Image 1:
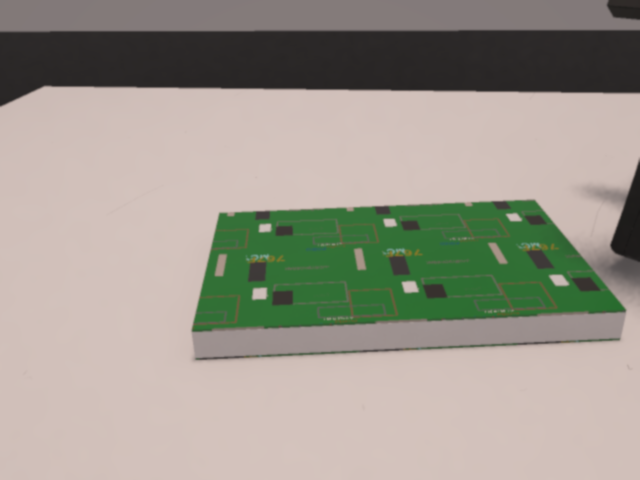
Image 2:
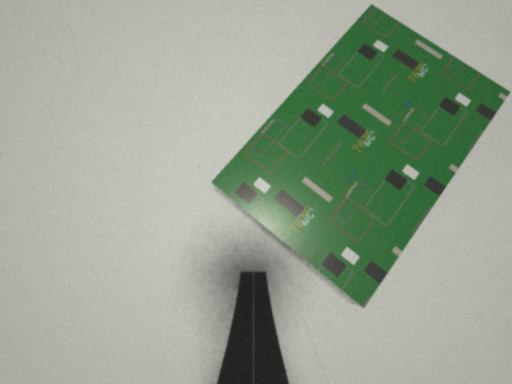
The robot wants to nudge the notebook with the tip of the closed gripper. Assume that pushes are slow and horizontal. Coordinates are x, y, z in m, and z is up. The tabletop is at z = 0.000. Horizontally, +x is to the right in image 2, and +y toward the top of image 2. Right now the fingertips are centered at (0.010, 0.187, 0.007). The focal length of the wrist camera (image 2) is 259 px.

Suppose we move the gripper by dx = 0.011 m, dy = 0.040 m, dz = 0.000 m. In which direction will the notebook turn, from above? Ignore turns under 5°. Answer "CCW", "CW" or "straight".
CW
